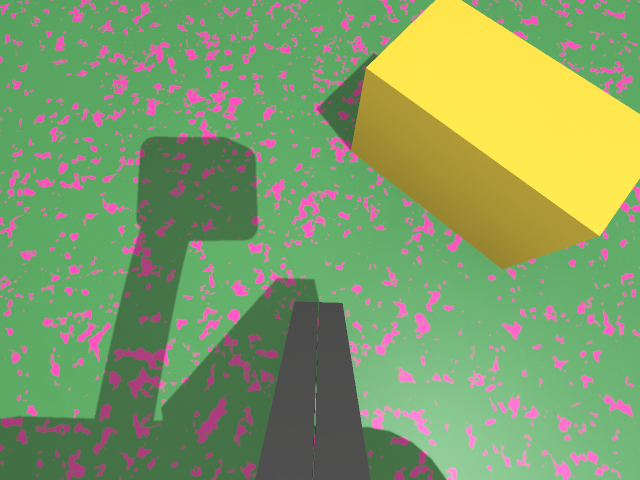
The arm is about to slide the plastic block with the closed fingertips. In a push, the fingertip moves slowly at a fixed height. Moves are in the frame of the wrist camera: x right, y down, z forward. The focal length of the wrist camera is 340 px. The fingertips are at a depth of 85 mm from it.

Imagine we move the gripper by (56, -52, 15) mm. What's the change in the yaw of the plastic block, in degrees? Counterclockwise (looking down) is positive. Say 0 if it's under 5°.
42
